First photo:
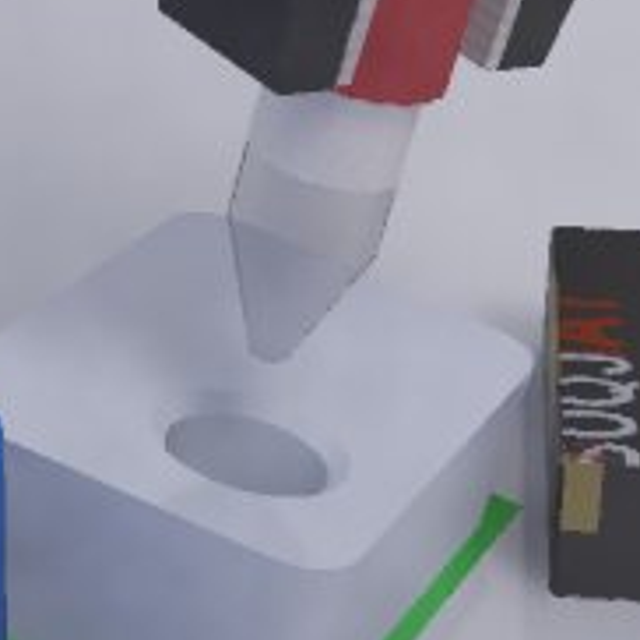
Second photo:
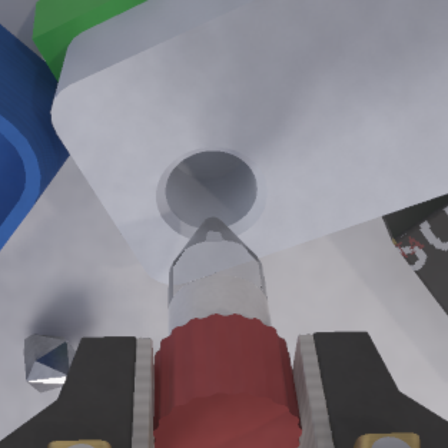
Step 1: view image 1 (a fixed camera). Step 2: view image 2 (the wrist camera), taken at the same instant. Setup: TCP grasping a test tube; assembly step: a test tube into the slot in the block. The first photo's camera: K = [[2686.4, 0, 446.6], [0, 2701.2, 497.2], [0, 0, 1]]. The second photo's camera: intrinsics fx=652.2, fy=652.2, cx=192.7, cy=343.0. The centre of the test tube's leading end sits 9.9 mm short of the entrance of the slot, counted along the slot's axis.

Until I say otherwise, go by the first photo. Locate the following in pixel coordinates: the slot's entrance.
[251, 442]
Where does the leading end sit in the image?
[267, 354]
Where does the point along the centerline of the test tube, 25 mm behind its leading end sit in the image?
[332, 126]
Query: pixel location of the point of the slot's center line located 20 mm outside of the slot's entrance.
[300, 267]
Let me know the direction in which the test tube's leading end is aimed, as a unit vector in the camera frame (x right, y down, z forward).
[-0.28, 0.84, 0.46]
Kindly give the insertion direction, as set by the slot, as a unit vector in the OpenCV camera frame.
[-0.28, 0.84, 0.46]
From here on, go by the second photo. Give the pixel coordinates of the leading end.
[212, 226]
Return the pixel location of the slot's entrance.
[211, 197]
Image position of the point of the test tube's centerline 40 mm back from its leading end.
[225, 408]
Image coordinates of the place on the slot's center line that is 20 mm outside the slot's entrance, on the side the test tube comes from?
[216, 267]
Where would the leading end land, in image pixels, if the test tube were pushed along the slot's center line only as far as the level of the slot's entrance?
[210, 193]
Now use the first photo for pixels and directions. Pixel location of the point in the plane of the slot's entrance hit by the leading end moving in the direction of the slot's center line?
[244, 438]
